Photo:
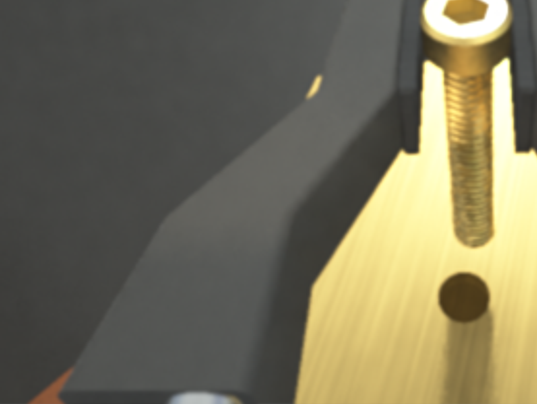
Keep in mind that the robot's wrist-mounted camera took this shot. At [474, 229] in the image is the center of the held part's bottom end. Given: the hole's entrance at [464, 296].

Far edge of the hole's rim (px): [463, 271]
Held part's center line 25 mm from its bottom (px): [470, 139]
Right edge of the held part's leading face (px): [495, 229]
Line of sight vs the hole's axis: 27 deg
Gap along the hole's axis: 9 mm
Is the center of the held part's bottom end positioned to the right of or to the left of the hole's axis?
Right
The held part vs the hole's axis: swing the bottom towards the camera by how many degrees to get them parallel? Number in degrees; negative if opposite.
-1
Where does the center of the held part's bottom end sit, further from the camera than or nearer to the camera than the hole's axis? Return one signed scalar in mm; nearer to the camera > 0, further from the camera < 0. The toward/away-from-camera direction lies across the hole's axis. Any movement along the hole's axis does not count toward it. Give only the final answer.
-8
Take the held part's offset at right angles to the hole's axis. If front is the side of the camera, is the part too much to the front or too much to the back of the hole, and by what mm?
Too much to the back, 8 mm.
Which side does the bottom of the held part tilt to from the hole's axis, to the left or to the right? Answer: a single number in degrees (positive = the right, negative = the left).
1
